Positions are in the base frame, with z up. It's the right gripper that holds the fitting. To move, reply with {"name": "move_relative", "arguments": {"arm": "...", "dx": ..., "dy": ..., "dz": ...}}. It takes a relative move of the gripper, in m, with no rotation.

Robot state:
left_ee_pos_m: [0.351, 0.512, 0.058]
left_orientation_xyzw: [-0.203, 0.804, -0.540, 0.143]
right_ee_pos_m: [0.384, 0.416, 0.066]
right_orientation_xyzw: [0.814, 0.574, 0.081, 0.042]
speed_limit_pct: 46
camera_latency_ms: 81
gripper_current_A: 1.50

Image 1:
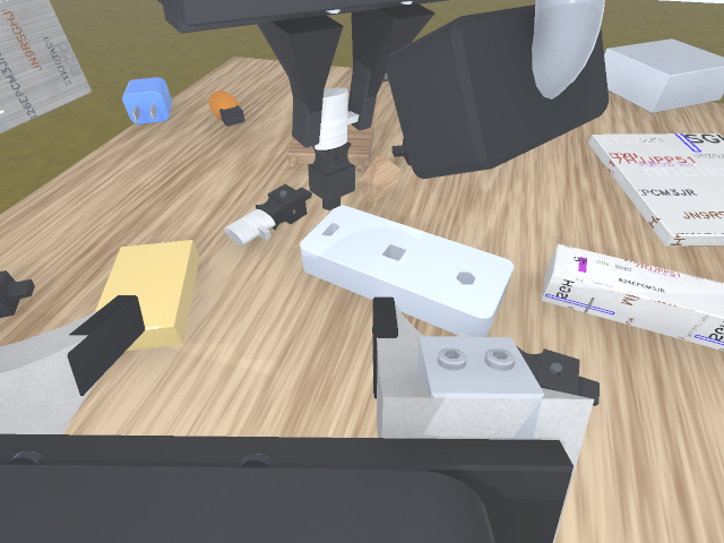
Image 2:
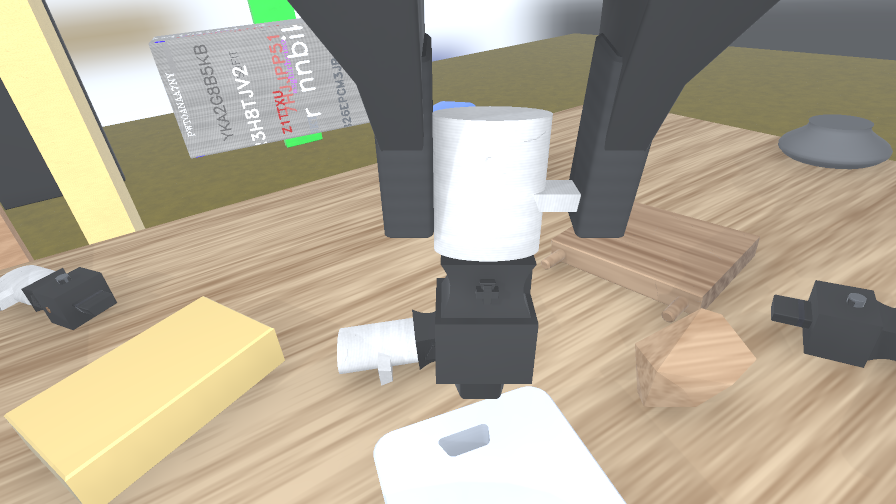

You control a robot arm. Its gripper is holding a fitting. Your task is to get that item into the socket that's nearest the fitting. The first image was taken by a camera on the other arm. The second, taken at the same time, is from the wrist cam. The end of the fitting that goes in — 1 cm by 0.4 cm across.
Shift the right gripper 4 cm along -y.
{"name": "move_relative", "arguments": {"arm": "right", "dx": 0.000, "dy": -0.040, "dz": 0.000}}
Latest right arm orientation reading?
[0.814, 0.574, 0.081, 0.042]
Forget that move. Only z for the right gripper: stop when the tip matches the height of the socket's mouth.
{"name": "move_relative", "arguments": {"arm": "right", "dx": 0.000, "dy": 0.000, "dz": -0.012}}
